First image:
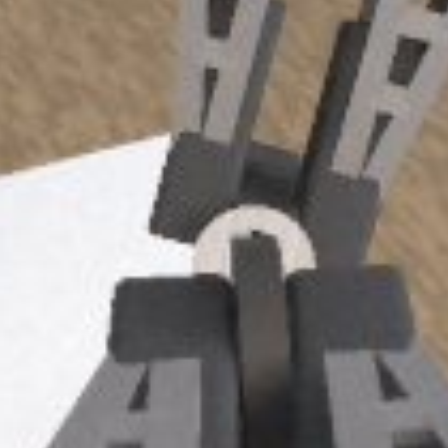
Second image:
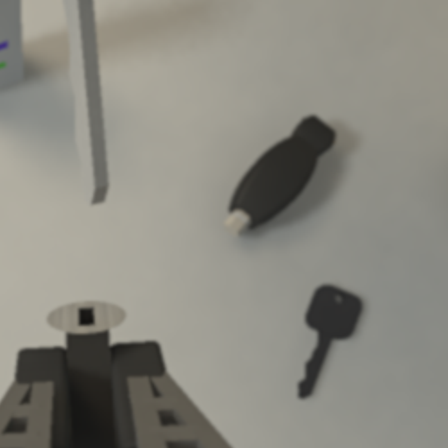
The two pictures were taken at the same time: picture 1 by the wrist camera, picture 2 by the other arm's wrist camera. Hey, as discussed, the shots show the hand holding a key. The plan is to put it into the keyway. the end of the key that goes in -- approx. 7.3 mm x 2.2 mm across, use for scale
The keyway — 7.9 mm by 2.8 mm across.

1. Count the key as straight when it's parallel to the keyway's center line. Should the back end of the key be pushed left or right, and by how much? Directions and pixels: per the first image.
Left, 2°

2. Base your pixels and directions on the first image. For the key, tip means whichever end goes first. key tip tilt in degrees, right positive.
-2

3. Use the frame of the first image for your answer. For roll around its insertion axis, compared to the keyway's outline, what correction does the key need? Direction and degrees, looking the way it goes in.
Clockwise 18°

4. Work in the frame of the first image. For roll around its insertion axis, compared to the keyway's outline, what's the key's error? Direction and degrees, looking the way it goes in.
Counterclockwise 18°

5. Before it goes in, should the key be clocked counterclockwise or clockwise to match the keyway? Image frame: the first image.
clockwise

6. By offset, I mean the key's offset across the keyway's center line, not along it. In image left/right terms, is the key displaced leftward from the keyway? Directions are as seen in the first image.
Yes

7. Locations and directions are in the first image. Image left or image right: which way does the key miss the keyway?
Image left

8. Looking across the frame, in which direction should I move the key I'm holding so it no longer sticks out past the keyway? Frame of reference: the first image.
To the right.

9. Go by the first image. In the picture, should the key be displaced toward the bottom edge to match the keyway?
Yes
